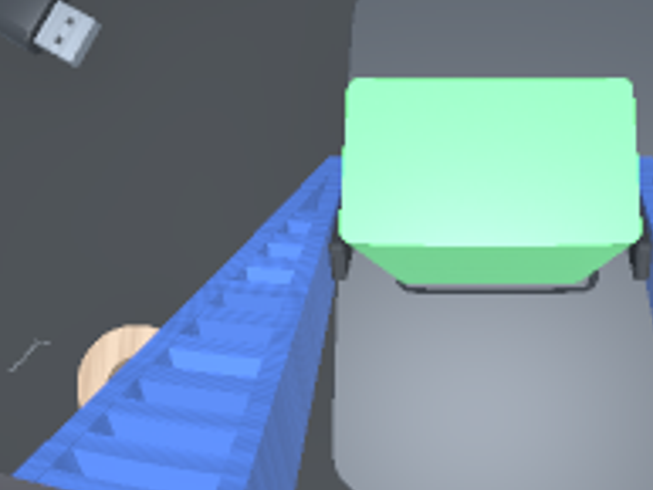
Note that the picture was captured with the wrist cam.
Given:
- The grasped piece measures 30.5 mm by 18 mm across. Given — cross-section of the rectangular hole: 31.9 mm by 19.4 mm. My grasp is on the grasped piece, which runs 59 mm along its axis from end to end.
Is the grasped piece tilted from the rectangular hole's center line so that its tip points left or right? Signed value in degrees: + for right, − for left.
0
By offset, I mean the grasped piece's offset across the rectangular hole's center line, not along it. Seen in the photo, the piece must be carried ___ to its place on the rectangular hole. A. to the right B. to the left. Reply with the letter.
A
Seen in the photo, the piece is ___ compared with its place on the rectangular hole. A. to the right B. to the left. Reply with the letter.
B
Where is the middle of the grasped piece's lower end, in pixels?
[490, 232]
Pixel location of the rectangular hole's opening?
[496, 232]
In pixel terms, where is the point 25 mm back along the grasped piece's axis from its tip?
[490, 210]
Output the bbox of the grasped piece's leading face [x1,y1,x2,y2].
[397, 179, 583, 282]
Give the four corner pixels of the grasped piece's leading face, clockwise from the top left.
[400, 179], [580, 179], [583, 282], [397, 282]
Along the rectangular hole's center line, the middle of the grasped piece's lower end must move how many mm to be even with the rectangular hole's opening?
Can't tell exactly when looking along the axis: probably 0 to 11 mm. A side view would settle it.
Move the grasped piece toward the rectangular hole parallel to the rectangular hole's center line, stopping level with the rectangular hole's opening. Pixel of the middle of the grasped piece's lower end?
[490, 233]
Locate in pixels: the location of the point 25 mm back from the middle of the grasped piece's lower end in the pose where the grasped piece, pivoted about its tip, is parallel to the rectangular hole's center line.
[490, 210]
